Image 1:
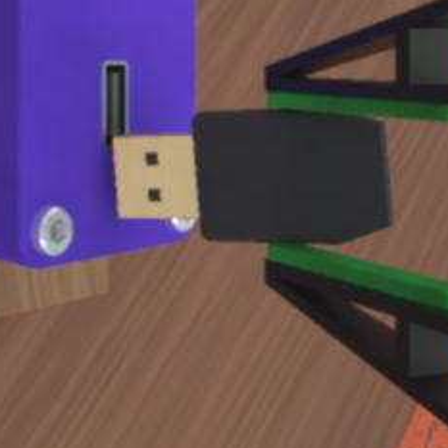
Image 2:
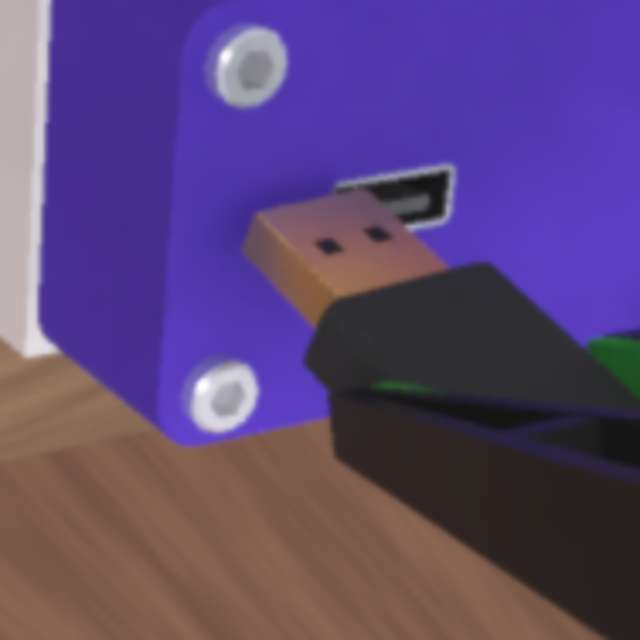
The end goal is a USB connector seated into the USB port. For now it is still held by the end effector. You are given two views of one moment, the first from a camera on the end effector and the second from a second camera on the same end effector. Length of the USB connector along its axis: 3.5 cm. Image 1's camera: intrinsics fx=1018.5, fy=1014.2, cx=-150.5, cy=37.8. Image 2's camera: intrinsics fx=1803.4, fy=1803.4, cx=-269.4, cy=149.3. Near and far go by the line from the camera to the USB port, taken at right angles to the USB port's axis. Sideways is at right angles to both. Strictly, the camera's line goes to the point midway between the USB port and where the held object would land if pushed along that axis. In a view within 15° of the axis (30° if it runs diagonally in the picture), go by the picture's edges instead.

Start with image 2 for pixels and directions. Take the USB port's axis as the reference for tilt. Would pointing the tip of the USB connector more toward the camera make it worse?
Yes
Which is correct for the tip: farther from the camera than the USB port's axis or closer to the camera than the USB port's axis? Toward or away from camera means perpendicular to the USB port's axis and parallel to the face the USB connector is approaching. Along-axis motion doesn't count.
Closer
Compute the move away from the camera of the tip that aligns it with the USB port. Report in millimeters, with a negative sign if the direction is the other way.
9.4
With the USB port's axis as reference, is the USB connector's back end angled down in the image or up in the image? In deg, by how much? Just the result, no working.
14° down
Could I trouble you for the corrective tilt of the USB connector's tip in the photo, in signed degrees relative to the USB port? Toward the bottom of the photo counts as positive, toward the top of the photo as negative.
+14°
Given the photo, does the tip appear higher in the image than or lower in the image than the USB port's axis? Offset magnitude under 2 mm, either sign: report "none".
Lower
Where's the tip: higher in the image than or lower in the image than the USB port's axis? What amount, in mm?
4.7 mm lower
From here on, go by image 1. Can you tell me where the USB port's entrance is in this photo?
[115, 104]
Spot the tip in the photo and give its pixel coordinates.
[119, 175]
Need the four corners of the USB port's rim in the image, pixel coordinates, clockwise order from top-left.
[105, 64], [125, 64], [125, 144], [105, 146]
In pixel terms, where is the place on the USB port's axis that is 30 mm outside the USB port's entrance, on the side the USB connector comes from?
[307, 117]
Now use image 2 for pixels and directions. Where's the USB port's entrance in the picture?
[391, 203]
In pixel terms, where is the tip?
[301, 218]
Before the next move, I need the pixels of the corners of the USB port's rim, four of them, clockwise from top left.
[336, 187], [450, 168], [444, 218], [331, 238]
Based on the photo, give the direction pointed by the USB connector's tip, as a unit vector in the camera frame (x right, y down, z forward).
[-0.41, -0.60, 0.69]
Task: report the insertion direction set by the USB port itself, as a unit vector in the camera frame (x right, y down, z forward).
[-0.35, -0.31, 0.89]
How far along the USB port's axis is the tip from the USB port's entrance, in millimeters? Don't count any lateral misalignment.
1.3 mm
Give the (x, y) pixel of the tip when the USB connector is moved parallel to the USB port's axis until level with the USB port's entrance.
[292, 213]
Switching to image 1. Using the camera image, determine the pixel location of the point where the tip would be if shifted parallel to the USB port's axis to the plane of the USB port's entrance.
[112, 174]
